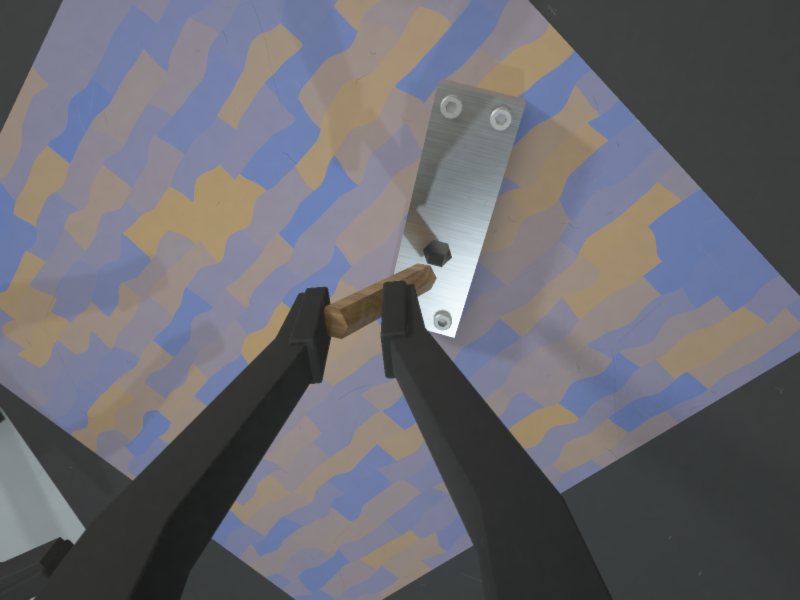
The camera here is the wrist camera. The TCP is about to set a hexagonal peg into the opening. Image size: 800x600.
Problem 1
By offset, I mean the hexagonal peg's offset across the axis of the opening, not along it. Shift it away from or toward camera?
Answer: Toward
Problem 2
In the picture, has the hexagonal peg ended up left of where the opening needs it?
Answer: Yes
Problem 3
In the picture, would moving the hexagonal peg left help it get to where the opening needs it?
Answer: No
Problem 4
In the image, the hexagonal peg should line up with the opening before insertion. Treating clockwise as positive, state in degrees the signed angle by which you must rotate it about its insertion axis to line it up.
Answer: +17°
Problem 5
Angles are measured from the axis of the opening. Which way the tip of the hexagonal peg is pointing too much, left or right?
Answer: It points too much to the right.
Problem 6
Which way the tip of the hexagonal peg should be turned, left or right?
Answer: It should be turned to the left.
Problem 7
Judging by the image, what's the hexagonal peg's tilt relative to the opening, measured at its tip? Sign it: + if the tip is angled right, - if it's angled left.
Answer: 25°
